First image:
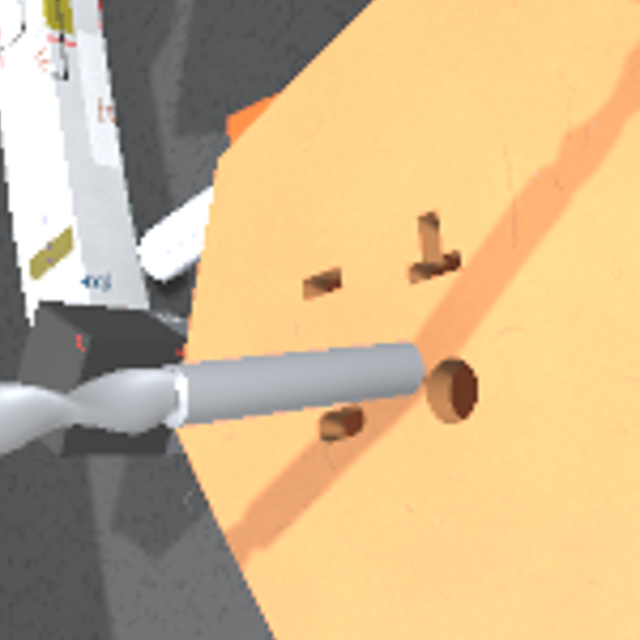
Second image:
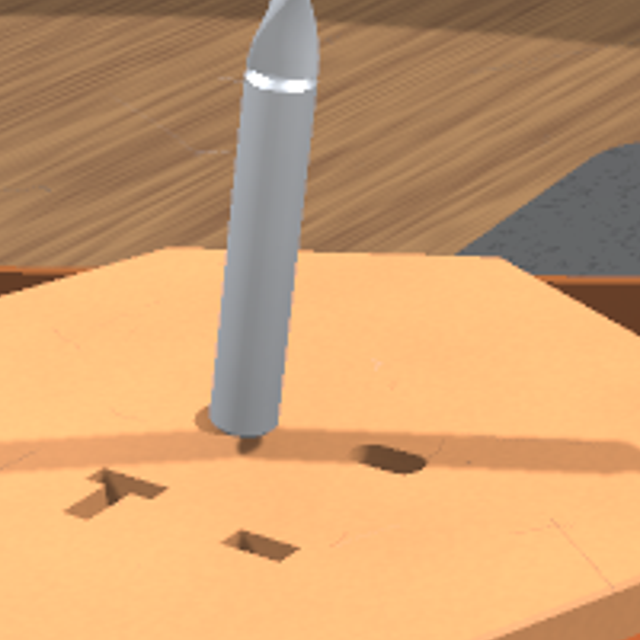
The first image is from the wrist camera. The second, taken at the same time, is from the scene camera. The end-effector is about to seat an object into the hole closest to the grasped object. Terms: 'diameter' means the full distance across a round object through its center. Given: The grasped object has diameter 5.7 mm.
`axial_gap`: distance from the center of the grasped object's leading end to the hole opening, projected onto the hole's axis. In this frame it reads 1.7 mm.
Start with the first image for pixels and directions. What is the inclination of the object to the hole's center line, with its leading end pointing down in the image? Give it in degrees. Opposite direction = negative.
-7
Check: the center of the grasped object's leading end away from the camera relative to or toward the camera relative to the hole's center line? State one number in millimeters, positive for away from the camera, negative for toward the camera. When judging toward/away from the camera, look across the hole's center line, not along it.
4.6
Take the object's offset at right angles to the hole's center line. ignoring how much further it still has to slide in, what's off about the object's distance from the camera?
it's too far
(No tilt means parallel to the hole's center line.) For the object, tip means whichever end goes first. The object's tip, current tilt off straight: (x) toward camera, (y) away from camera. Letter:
x
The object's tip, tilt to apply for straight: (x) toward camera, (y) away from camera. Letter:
y
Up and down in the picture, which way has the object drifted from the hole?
Up
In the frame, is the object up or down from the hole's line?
It's up from the line in the frame.
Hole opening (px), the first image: [452, 391]
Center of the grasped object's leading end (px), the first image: [409, 368]
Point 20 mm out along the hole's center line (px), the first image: [330, 385]
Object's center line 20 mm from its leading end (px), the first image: [262, 385]
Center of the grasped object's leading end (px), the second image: [243, 424]
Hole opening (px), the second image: [235, 416]
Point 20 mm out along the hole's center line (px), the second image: [210, 194]
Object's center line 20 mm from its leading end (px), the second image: [267, 202]
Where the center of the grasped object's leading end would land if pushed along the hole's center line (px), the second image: [245, 442]
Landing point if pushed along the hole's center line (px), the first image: [419, 368]
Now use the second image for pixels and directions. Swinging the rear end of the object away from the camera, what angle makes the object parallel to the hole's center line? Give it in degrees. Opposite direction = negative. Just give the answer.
4
